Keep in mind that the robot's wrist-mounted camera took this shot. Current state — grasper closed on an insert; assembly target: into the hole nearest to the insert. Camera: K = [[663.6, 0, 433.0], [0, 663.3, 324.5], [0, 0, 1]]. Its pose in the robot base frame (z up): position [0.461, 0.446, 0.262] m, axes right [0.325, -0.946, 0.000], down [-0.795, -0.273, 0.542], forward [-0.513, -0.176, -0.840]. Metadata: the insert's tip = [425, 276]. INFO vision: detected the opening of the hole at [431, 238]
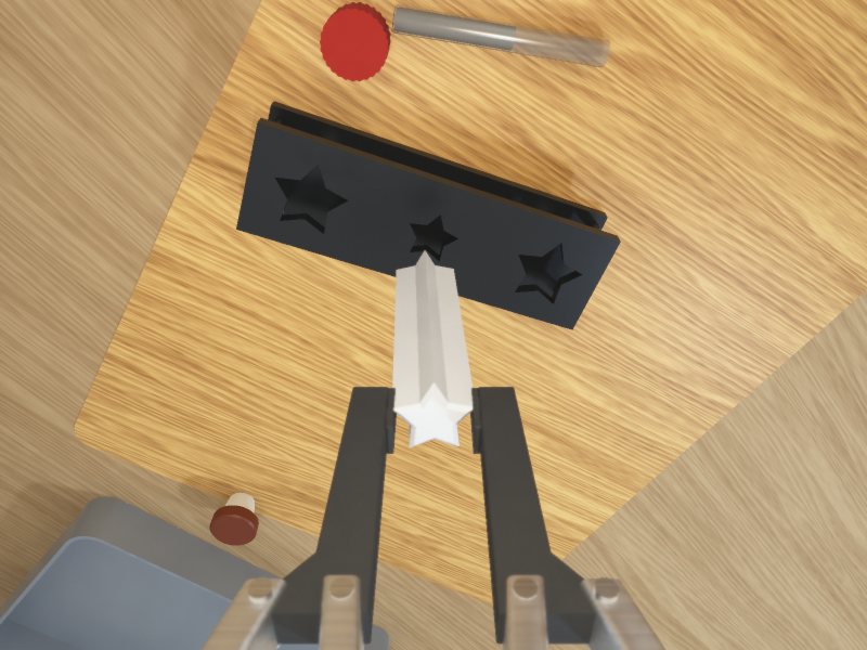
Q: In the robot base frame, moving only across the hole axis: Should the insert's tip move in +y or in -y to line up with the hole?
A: -y
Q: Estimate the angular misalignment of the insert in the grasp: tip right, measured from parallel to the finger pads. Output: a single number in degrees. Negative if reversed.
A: -2.1
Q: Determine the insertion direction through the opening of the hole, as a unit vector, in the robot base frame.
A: [0.00, 0.00, -1.00]
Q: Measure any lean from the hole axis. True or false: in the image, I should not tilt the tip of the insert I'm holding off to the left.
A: True
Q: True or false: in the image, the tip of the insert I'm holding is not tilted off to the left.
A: False
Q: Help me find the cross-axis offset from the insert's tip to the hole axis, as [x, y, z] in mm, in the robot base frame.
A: [-1.1, -2.9, 0.0]
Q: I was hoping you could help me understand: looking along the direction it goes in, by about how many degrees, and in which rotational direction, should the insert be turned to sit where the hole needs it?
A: 19.0° clockwise
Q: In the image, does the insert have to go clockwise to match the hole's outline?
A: Yes.
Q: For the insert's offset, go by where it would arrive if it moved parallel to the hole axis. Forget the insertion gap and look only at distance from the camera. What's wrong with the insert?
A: Too close to the camera.
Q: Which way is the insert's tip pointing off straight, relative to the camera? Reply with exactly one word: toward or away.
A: away
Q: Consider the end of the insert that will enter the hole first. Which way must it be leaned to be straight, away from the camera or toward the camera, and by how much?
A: Toward the camera, 4.7°
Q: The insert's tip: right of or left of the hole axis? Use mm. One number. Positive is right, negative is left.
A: -2.4
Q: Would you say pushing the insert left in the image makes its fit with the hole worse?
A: Yes
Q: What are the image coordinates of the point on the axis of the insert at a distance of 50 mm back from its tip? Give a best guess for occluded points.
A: [429, 341]
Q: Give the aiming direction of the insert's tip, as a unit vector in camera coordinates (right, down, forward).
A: [-0.04, -0.47, 0.88]
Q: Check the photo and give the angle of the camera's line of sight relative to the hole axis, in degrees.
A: 25.4°
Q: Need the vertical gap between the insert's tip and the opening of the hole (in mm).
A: 37.8 mm
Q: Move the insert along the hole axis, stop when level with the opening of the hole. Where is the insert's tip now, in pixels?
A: [426, 234]
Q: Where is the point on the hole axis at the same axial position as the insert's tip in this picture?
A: [431, 281]
